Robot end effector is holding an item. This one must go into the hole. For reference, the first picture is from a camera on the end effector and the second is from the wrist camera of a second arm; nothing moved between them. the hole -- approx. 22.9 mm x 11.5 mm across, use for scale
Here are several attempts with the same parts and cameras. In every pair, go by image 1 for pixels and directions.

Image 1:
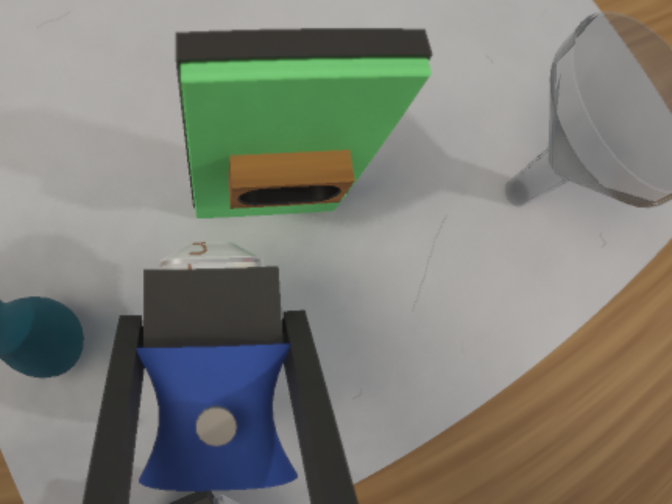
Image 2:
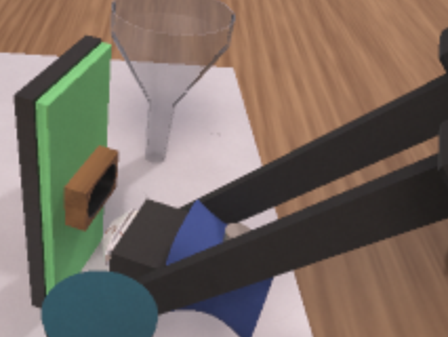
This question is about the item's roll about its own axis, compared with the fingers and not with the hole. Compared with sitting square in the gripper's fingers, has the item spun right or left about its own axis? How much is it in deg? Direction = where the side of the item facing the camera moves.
0 degrees

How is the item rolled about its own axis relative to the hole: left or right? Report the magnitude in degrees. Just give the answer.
0 degrees

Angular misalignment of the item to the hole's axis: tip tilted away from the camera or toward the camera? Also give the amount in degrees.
0 degrees

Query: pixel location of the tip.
(210, 244)

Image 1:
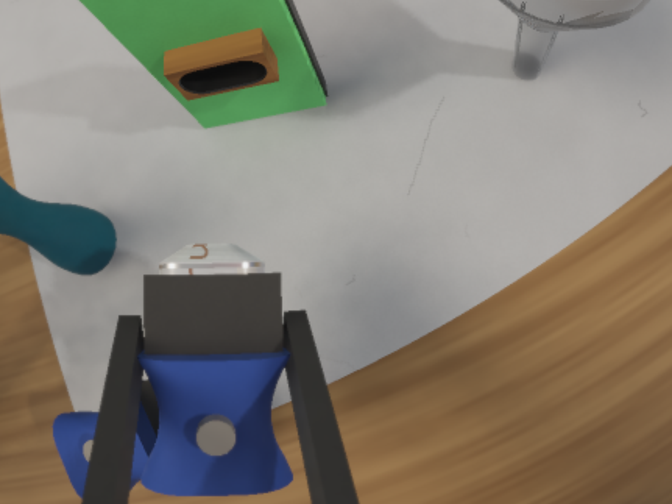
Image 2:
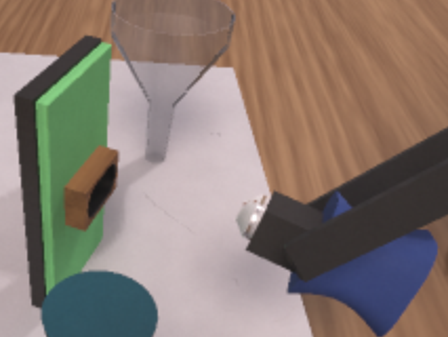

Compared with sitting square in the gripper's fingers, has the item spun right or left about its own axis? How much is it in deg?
0 degrees

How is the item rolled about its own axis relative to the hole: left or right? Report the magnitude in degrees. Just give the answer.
22 degrees right

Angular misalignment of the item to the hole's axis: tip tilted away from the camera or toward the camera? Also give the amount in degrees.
8 degrees toward

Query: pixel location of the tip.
(211, 244)

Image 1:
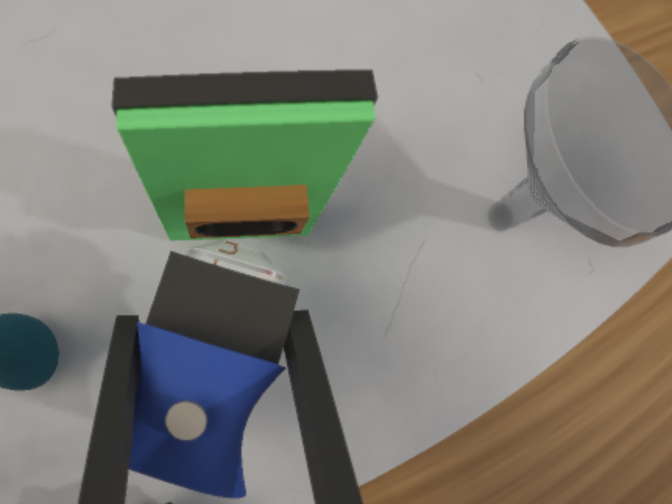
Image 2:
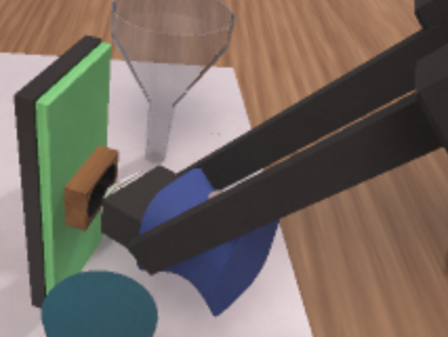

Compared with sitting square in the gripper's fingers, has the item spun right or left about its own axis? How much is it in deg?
0 degrees

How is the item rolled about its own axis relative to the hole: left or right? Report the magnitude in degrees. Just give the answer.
2 degrees right

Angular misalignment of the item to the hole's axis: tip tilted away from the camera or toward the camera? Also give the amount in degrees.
2 degrees away

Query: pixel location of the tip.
(242, 248)

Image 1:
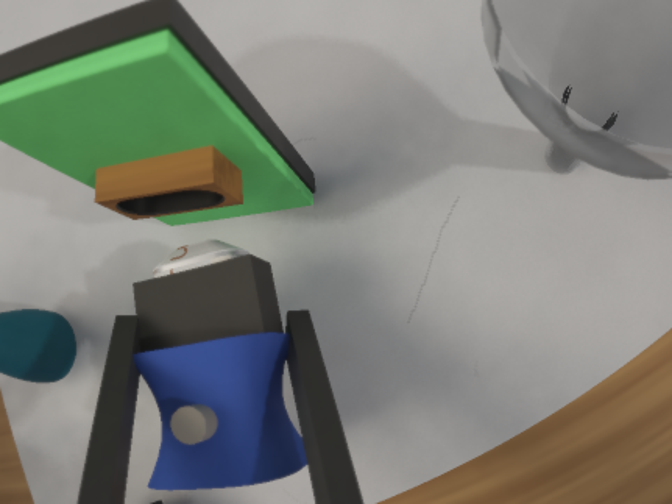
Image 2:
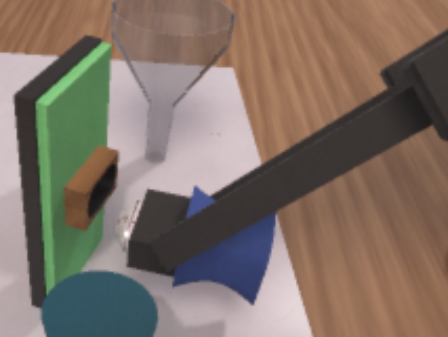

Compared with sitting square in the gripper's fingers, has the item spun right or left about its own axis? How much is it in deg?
25 degrees left

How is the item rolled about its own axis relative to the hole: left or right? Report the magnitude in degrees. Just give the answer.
1 degree left

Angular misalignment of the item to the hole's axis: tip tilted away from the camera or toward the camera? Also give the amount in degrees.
4 degrees away

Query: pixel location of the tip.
(197, 245)

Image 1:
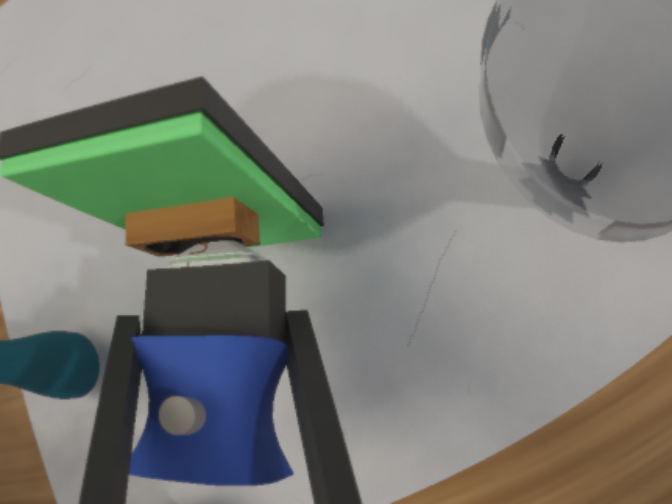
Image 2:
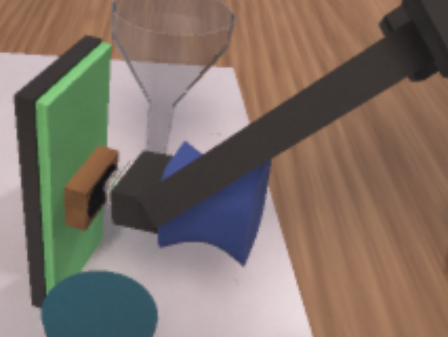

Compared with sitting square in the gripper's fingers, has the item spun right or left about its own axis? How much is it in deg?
22 degrees left

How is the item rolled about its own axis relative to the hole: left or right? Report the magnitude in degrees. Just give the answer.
2 degrees right

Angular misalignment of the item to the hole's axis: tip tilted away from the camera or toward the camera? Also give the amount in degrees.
6 degrees away

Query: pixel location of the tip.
(217, 245)
